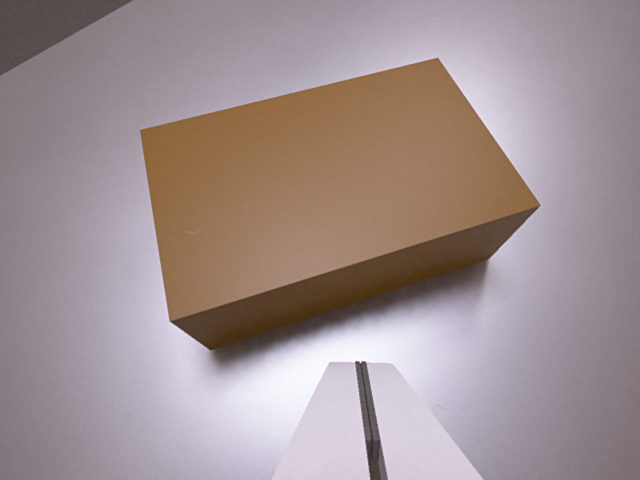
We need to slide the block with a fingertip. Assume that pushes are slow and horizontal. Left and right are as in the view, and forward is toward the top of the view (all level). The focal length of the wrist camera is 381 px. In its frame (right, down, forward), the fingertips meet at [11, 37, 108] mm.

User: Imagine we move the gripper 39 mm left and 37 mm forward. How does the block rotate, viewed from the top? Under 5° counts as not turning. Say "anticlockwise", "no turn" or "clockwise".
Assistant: clockwise

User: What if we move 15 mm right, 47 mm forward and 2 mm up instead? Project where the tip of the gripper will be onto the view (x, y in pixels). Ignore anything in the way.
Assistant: [398, 220]

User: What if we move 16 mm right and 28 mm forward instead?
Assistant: [405, 276]

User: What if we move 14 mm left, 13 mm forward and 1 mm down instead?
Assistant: [311, 323]

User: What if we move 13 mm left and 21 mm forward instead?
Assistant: [314, 297]
